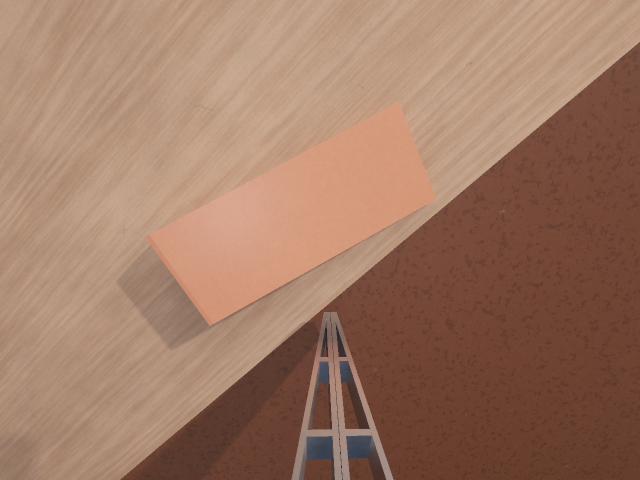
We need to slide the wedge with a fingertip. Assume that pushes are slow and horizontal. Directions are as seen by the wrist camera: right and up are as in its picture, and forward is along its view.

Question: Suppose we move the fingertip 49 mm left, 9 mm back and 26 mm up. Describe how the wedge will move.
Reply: It slides, and turns clockwise by about 20° (seen from above).
